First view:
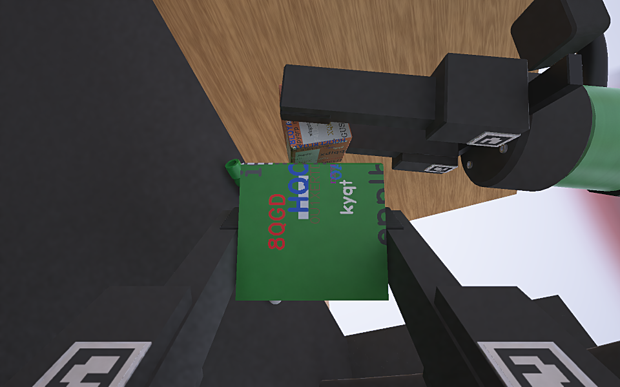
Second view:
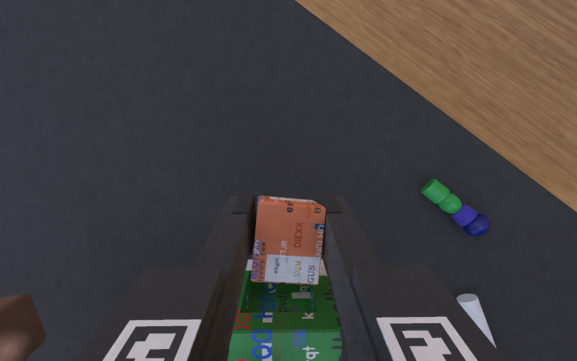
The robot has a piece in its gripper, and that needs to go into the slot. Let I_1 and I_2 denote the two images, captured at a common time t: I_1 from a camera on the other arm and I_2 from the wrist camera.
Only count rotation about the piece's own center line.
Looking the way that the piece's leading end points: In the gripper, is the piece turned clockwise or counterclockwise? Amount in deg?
counterclockwise, 5 deg

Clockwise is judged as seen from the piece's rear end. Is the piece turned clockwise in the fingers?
no

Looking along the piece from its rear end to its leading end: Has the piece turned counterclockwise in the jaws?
yes
